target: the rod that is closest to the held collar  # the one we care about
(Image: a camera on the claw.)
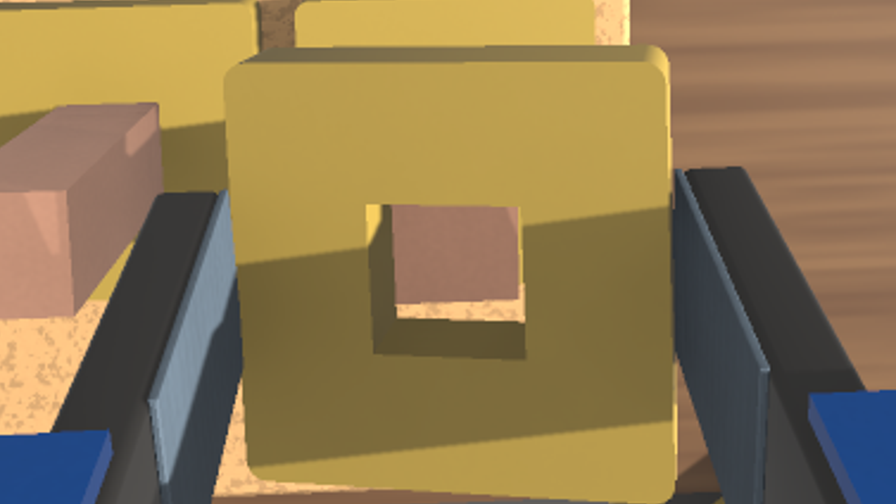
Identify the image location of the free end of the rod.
(453, 240)
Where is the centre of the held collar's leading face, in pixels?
(464, 249)
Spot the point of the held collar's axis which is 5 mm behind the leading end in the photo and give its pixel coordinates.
(454, 267)
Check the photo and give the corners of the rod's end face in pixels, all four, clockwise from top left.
(386, 179), (516, 174), (519, 299), (391, 304)
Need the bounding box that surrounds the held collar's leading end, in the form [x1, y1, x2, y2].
[256, 43, 677, 457]
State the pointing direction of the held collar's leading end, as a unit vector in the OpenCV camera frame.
[0.18, -0.12, 0.98]
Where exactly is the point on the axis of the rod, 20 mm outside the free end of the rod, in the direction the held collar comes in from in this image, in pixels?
(457, 314)
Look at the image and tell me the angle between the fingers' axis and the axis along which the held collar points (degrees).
16 degrees
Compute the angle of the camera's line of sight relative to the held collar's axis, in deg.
22 degrees
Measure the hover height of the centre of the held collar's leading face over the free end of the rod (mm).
7.0 mm
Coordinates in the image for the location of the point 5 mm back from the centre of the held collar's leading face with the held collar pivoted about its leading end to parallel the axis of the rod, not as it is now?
(465, 267)
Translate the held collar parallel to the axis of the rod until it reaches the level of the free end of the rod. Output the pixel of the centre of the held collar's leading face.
(462, 226)
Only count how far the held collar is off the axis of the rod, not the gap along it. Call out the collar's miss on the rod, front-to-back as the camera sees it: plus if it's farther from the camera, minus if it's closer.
-1.3 mm
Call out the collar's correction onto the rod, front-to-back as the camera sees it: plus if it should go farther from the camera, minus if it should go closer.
+1.3 mm
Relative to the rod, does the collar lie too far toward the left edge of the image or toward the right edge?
It lies too far toward the right edge.
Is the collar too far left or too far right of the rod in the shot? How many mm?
Right, 1.0 mm
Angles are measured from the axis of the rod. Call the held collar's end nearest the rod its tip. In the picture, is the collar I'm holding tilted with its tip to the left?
No
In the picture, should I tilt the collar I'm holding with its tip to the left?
Yes
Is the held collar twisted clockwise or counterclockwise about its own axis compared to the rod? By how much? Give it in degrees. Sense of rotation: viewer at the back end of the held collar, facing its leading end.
Counterclockwise, 1 degree
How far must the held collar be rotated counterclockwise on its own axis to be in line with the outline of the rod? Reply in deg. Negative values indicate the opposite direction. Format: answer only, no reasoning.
-1
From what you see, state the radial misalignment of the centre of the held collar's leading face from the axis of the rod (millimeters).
1.7 mm
